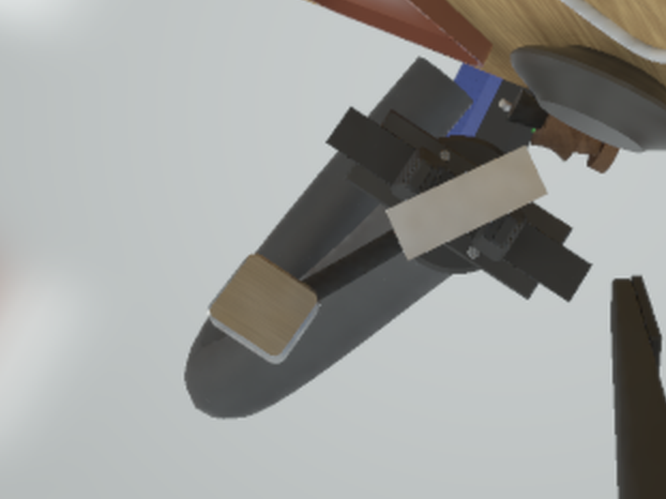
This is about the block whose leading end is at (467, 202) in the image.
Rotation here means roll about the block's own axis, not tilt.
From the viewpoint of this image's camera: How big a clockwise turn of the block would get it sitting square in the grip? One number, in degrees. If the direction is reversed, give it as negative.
-32
